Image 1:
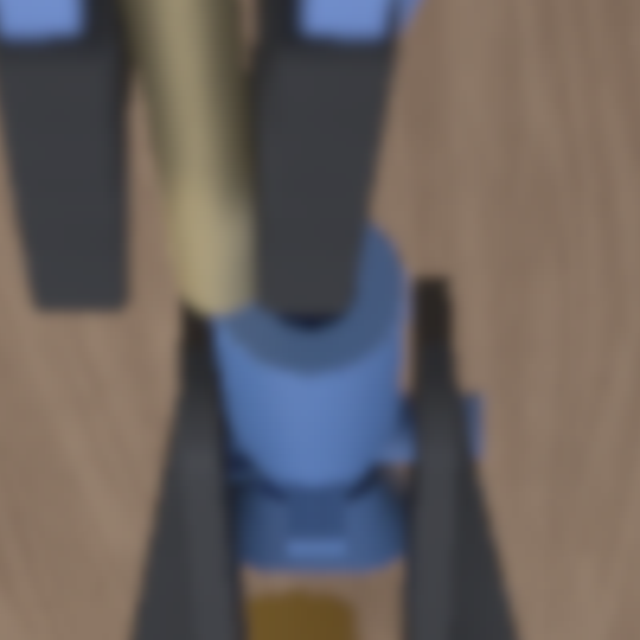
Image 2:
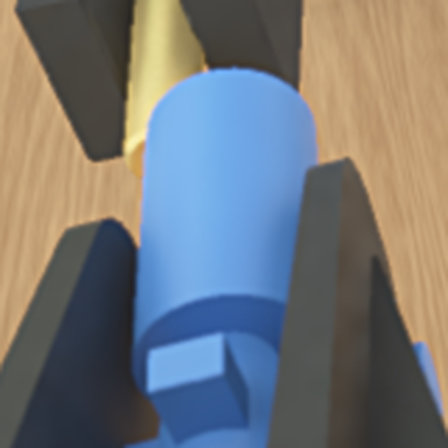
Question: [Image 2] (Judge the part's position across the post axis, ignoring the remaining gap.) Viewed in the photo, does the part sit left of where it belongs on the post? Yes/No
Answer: No
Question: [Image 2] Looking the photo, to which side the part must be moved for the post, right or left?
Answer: Left
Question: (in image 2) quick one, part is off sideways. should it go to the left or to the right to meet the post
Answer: to the left
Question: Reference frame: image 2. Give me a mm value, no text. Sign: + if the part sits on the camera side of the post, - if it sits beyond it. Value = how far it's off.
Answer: 3
